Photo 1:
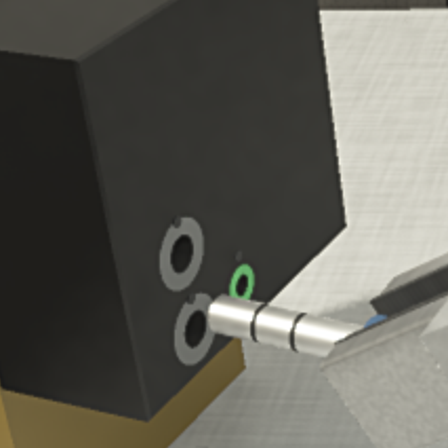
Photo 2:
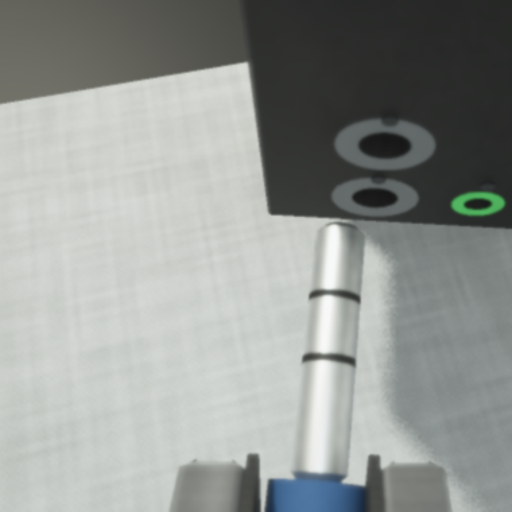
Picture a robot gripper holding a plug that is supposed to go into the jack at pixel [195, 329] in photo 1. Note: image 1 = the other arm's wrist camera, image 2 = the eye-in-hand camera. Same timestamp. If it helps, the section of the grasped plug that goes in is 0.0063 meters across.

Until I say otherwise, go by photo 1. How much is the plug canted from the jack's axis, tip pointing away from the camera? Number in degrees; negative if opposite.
1
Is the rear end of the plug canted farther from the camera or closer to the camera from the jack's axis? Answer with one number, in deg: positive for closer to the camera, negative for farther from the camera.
1
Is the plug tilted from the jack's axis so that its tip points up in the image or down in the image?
Up
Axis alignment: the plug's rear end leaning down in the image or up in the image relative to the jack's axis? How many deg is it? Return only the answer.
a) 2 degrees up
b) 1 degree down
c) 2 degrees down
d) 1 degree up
c
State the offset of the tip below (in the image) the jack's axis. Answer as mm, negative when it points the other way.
-3.3
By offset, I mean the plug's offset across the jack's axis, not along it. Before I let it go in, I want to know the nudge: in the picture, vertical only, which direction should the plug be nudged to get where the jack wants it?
Down
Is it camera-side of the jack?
Yes.
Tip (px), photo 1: [215, 312]
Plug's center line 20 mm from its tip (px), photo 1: [318, 336]
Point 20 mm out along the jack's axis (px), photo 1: [296, 348]
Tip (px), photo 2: [341, 228]
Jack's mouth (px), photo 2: [375, 198]
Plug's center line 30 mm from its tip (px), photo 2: [318, 483]
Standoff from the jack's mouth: 8.5 mm
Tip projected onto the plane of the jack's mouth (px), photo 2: [344, 170]
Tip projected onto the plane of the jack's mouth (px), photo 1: [172, 304]
